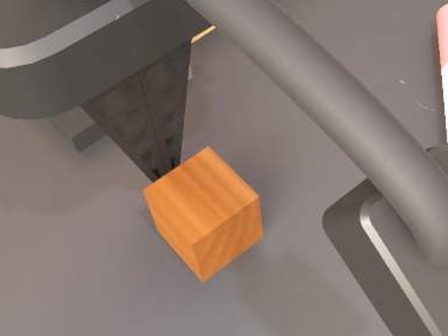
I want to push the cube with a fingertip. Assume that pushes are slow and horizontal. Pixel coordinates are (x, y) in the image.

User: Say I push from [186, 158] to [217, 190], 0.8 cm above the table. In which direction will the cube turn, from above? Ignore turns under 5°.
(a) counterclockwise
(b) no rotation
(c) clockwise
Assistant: c
